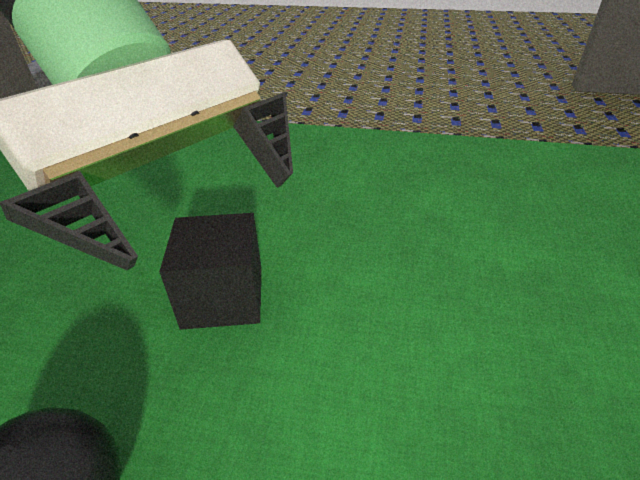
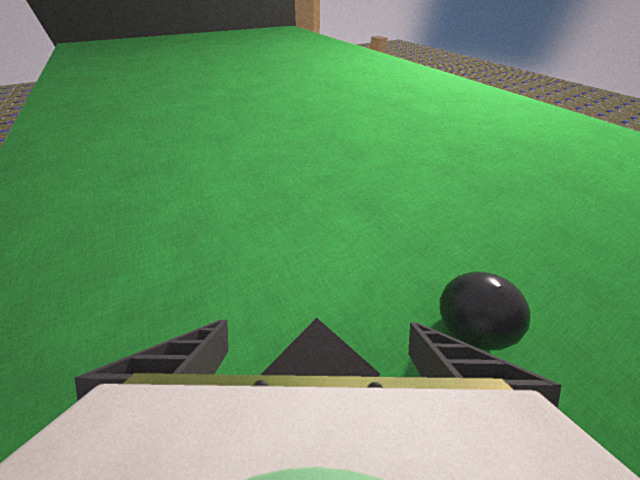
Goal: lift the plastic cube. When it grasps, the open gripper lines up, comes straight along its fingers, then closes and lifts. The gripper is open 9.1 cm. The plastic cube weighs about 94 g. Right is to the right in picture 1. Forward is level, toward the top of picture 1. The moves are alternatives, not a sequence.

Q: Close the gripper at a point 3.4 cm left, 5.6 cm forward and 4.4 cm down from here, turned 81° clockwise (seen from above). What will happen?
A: A finger hits the plastic cube on the way in.

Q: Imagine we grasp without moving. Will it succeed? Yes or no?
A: No

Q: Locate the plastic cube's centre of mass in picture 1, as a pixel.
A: (217, 270)

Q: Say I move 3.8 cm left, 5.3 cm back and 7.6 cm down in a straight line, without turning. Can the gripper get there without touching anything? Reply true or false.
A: false
